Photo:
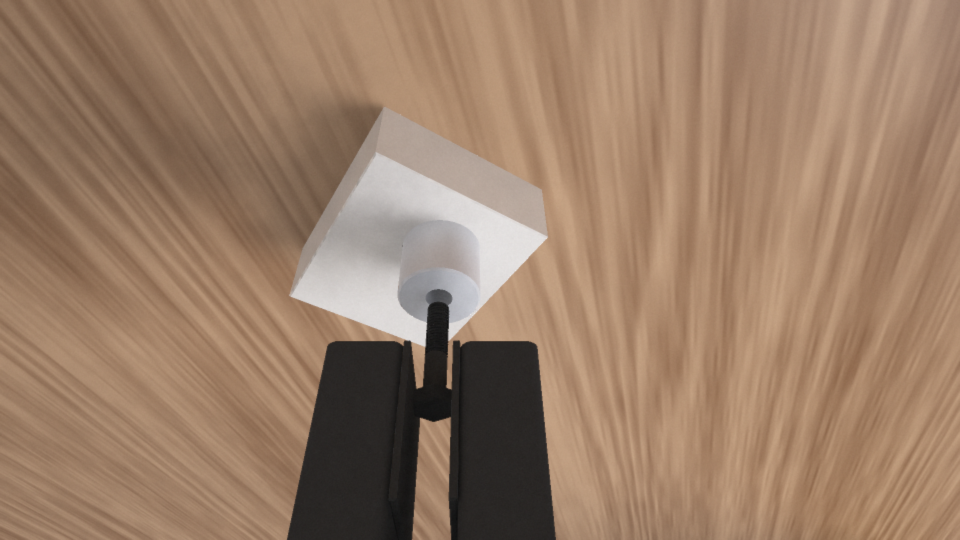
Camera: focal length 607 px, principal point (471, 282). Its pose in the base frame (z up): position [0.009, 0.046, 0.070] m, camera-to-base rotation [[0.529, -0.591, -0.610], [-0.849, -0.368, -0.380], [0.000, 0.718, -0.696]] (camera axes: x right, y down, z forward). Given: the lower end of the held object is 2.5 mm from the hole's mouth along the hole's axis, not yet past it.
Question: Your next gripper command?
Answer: It's lined up and straight, so guide it straight in.
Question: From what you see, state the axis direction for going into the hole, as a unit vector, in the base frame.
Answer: [0.00, 0.00, -1.00]
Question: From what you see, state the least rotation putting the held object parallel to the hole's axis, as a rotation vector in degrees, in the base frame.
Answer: [0, 0, 0]
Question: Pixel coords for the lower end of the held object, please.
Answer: (438, 308)
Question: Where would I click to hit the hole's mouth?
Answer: (439, 298)
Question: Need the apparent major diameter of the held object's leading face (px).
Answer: 22
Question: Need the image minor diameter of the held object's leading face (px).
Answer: 14
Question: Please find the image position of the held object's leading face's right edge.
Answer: (449, 308)
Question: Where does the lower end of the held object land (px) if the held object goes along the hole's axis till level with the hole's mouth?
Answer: (439, 298)
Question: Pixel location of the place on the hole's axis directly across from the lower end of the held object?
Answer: (438, 308)
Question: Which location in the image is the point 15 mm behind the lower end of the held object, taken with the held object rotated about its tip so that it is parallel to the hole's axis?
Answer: (435, 376)
